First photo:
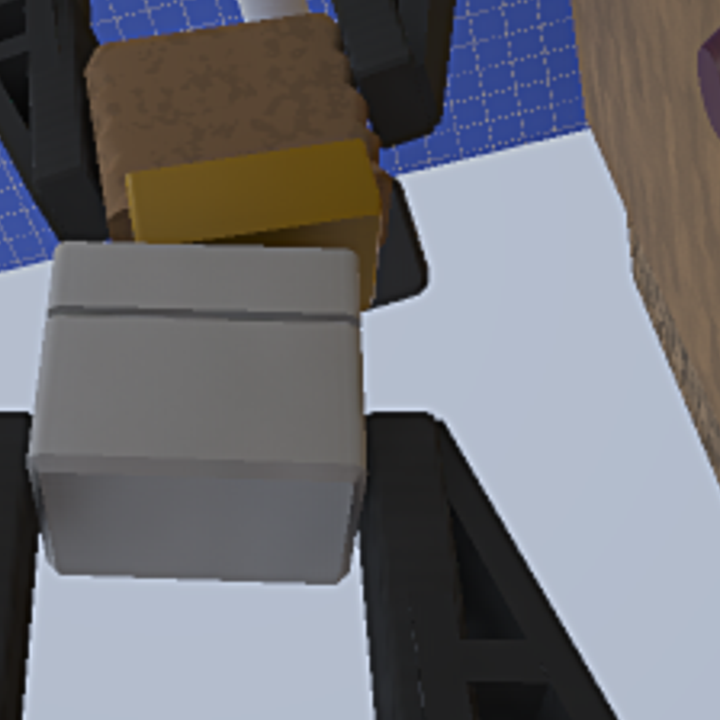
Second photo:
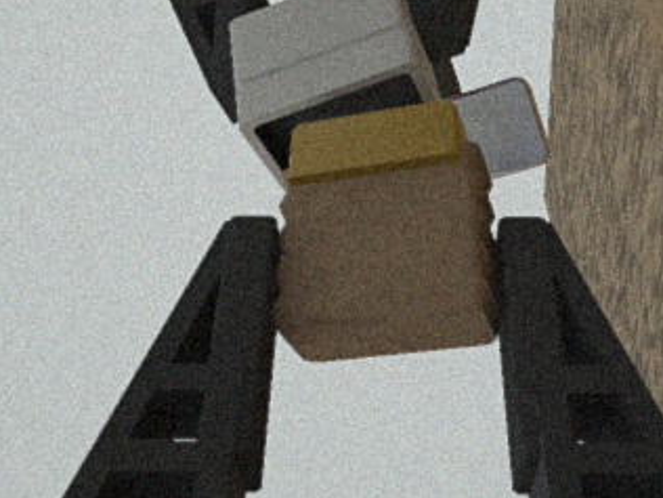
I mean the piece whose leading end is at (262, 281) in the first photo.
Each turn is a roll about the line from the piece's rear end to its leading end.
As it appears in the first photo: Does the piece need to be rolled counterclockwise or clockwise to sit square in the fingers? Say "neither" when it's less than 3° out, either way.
Counterclockwise
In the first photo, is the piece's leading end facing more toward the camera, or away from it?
Toward
